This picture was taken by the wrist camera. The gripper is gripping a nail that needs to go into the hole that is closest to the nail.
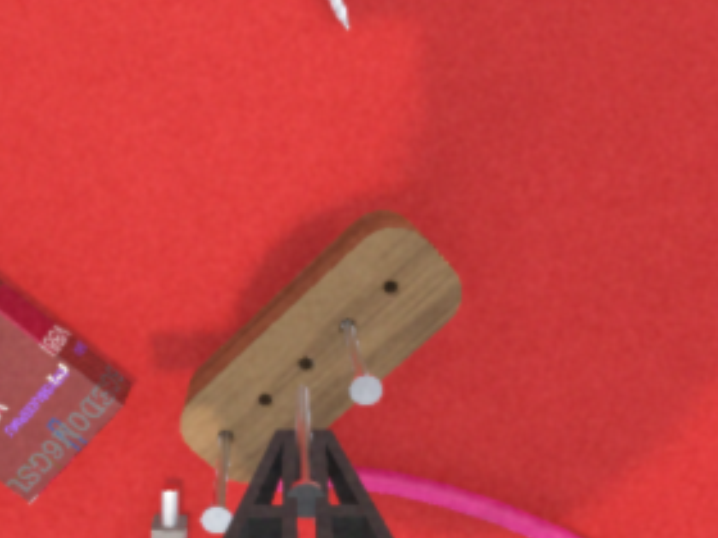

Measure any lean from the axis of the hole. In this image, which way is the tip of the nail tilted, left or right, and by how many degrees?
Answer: Right, 1.6 degrees

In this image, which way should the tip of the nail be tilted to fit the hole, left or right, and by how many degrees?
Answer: Left, 1.6 degrees

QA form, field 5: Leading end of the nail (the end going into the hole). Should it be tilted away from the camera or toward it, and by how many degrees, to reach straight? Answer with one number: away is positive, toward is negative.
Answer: -4.8°

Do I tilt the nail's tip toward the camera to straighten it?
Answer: Yes.

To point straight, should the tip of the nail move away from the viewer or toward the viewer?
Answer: toward

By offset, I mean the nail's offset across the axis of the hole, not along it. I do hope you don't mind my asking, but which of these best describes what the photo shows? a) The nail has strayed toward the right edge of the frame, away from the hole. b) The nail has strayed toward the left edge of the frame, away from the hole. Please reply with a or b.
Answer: b
